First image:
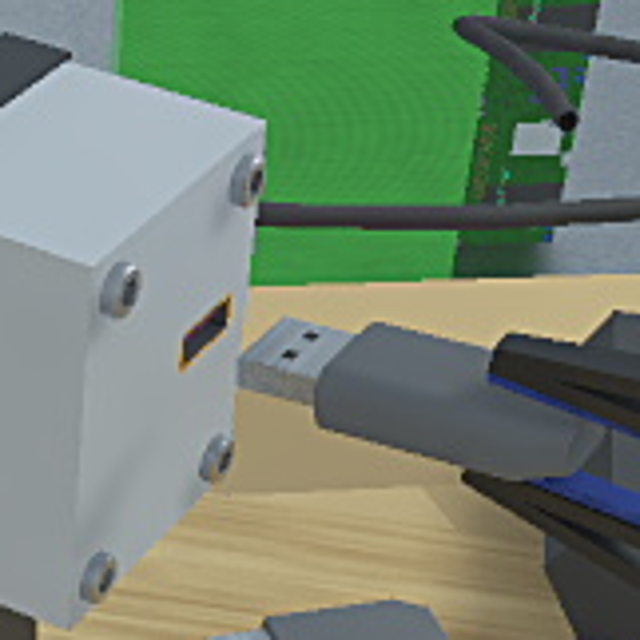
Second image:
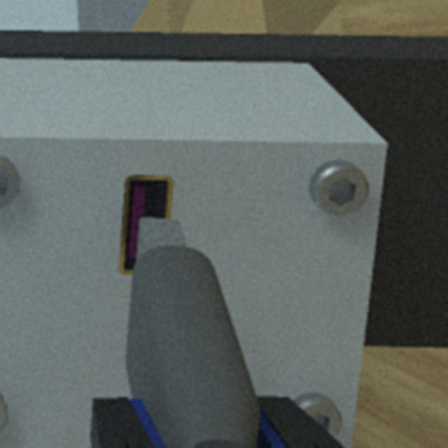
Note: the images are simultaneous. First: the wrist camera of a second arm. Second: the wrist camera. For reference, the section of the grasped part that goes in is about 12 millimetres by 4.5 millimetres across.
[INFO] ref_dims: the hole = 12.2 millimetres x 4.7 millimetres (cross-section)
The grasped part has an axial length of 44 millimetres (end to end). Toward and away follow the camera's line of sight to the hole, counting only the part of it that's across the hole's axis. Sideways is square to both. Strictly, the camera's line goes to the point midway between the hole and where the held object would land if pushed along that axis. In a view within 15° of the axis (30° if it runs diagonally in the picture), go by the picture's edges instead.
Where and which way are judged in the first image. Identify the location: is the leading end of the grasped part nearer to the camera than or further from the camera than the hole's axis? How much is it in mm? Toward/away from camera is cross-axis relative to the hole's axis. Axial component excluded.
nearer, 1.2 mm
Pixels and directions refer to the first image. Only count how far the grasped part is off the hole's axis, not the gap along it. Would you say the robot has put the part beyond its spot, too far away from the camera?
No
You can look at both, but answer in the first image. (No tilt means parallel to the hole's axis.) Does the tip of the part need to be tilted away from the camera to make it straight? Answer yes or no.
no
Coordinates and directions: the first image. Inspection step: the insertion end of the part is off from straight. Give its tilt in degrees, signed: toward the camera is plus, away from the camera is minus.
-5°
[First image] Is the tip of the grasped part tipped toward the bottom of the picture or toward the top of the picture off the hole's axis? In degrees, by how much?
down, 4°
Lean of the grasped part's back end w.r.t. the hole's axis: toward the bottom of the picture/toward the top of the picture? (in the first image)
up
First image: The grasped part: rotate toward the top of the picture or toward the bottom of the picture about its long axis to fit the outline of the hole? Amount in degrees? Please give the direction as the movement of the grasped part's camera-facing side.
0°
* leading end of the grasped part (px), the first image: [259, 350]
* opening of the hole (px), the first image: [205, 332]
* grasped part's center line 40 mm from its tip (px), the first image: [560, 429]
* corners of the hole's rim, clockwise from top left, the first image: [183, 337], [229, 295], [226, 327], [180, 369]
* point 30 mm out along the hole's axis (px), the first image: [421, 406]
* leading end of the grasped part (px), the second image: [155, 263]
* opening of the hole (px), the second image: [145, 225]
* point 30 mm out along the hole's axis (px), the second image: [211, 353]
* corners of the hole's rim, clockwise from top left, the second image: [129, 179], [168, 180], [161, 271], [123, 270]
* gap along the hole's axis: 8.2 mm
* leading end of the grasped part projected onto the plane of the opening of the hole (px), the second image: [139, 232]
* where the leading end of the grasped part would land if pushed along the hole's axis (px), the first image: [202, 331]
